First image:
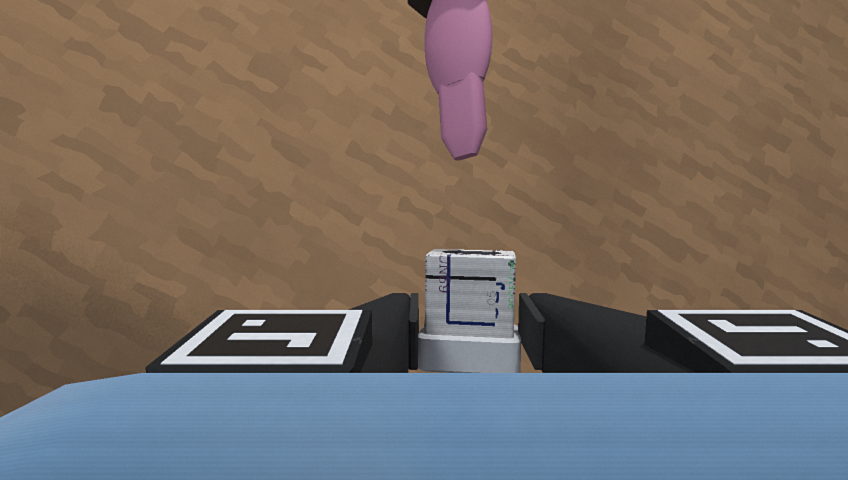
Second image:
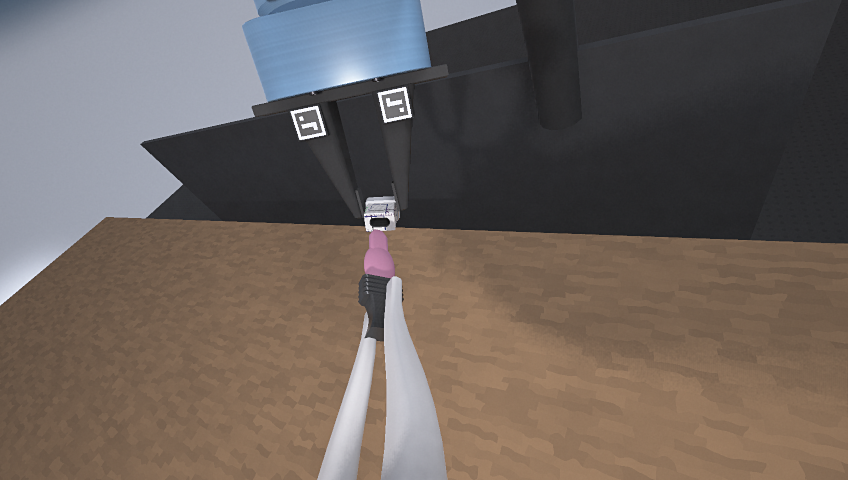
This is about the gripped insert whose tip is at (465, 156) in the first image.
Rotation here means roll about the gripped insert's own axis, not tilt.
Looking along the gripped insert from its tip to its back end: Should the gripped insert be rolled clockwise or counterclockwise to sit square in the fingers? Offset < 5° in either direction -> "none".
counterclockwise
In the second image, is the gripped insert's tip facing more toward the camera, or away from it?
away
